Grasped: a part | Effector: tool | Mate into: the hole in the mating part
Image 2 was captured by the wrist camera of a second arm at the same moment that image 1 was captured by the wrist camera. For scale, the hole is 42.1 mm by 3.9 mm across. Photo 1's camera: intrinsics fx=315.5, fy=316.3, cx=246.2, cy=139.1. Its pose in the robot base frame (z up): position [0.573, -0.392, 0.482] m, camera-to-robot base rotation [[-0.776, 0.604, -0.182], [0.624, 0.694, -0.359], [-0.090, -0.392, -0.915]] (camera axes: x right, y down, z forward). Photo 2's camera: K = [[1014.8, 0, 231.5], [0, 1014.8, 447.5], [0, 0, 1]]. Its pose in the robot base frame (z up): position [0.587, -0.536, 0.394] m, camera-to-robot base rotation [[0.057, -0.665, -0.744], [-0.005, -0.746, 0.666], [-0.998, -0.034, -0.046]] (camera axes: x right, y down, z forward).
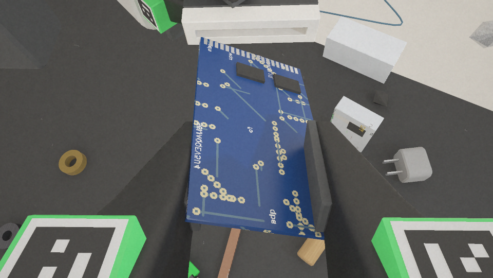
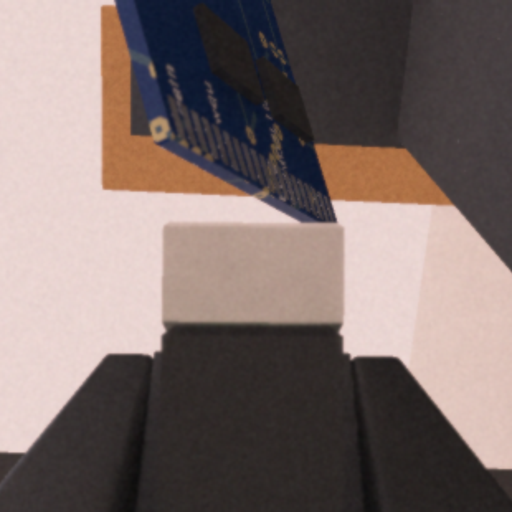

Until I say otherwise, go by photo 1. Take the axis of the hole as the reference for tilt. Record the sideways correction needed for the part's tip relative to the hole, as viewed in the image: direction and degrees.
Right, 2.9°

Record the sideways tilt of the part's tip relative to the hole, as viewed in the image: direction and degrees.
Left, 2.9°

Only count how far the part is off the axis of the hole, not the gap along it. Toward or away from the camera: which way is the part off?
Away from the camera

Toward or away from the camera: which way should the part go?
Toward the camera

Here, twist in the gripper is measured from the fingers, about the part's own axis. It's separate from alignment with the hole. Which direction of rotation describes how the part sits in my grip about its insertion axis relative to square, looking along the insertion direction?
Clockwise

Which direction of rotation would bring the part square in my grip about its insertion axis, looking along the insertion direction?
Counterclockwise

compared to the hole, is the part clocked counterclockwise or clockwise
clockwise

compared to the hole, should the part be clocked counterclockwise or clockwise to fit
counterclockwise

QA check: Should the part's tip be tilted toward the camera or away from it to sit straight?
The tip should be tilted 16.5° toward the camera.

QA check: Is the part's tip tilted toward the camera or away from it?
The tip is tilted 16.5° away from the camera.
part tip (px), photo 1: [252, 55]
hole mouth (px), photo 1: [250, 32]
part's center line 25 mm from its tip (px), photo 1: [257, 100]
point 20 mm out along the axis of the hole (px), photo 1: [251, 76]
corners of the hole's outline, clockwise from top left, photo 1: [195, 30], [307, 27], [305, 35], [196, 37]
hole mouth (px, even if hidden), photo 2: [252, 298]
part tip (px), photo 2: [265, 197]
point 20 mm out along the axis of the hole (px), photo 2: [255, 89]
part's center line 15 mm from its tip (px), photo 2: [222, 52]
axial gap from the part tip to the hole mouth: 10 mm
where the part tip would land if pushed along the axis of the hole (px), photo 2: [264, 299]
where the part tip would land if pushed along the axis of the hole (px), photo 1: [251, 34]
